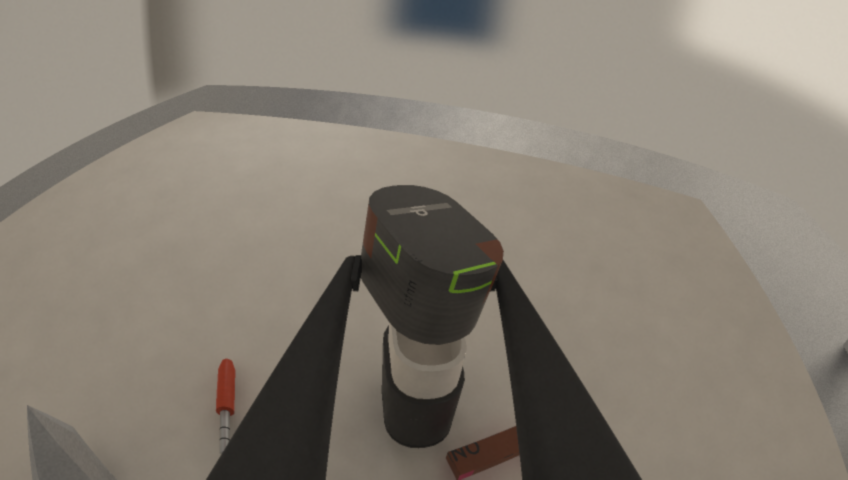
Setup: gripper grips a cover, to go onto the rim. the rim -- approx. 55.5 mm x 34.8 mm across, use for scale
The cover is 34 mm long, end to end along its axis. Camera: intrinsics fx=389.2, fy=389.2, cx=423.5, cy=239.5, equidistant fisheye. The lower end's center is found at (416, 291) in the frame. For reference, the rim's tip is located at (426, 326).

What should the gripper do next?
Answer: Tilt the cover's top 6° to the left, pivoting on its lower end. Roll it 24° clockwise, as seen from its top. Shift the cover 6.7 mm to the right and 11.0 mm away from the viewer. Then guide it straight on.
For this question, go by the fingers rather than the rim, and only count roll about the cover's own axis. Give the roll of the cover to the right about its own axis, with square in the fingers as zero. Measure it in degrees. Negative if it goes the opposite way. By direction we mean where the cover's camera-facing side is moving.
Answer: 31
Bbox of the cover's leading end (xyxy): [359, 248, 476, 345]
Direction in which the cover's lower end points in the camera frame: [-0.20, 0.81, 0.54]
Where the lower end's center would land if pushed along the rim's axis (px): (411, 341)
